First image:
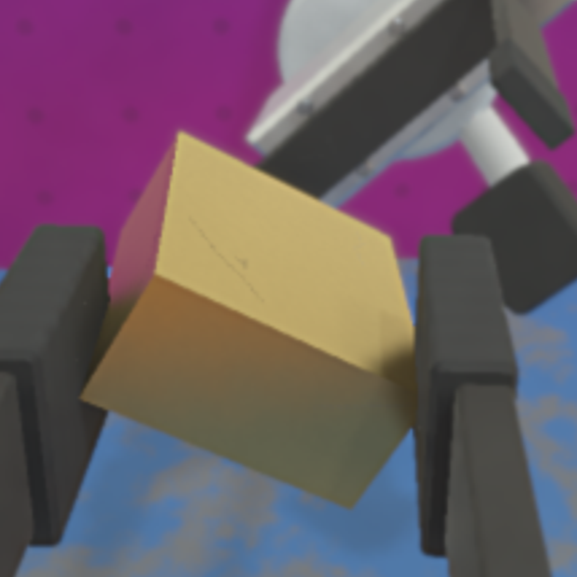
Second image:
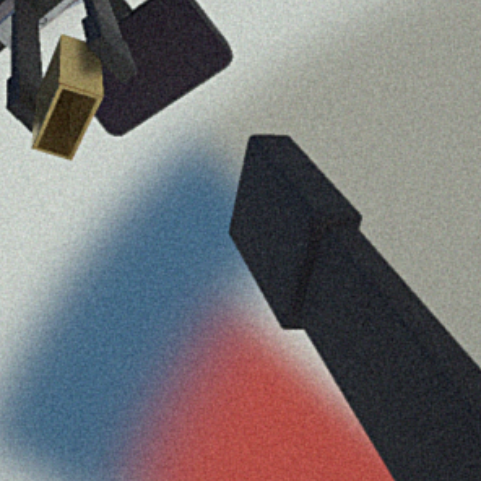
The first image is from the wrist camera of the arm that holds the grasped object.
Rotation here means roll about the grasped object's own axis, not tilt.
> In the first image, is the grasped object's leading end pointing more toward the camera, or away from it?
away
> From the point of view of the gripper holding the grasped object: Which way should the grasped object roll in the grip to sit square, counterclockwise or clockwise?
counterclockwise
